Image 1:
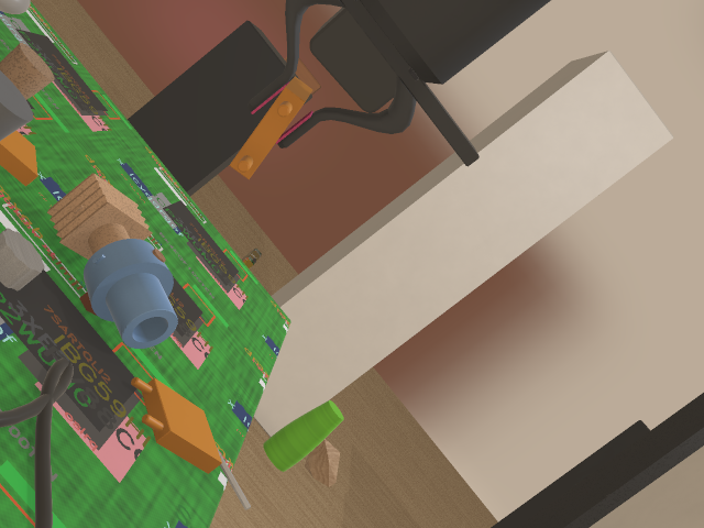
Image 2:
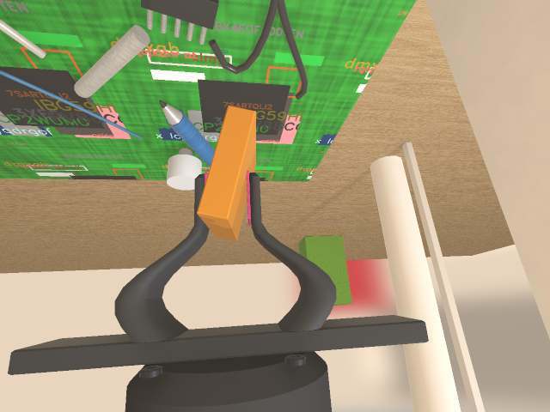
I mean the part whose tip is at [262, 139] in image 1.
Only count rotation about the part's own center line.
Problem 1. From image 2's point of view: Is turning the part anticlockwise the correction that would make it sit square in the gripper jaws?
Yes
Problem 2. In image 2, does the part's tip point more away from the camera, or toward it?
Away
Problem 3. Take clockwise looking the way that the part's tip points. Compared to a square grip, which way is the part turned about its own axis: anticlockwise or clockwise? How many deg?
15° clockwise
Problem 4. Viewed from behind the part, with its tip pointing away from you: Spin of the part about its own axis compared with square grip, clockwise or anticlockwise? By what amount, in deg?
15° clockwise
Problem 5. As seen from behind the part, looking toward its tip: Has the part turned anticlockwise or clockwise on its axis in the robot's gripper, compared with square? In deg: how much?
15° clockwise
